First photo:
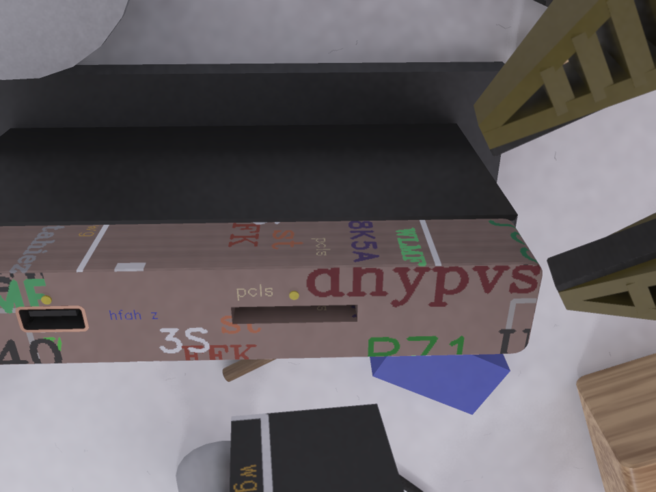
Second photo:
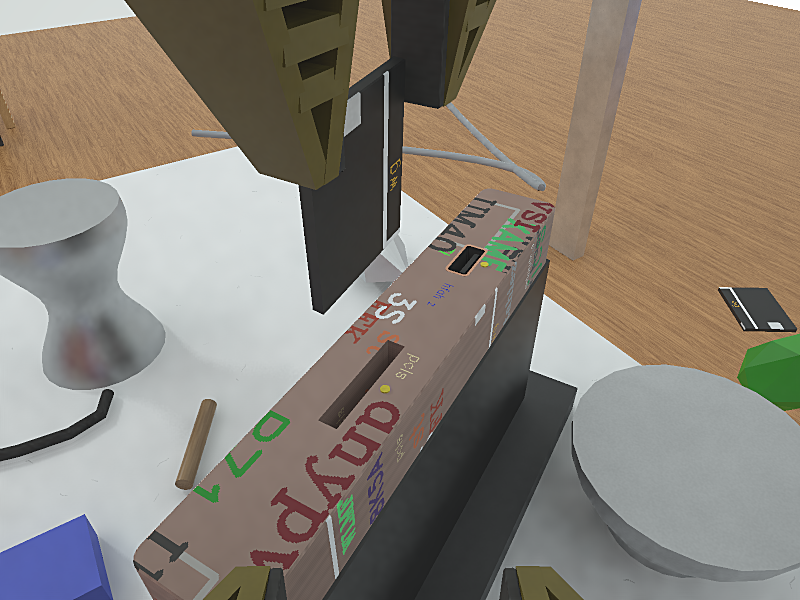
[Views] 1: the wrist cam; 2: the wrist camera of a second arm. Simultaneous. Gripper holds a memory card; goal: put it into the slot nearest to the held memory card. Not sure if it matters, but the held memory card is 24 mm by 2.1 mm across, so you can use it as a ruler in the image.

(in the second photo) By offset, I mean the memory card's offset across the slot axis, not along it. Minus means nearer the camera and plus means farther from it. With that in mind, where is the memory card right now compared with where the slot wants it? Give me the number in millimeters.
-3 mm
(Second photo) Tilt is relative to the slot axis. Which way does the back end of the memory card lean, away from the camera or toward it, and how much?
Toward the camera, 7.2 degrees.
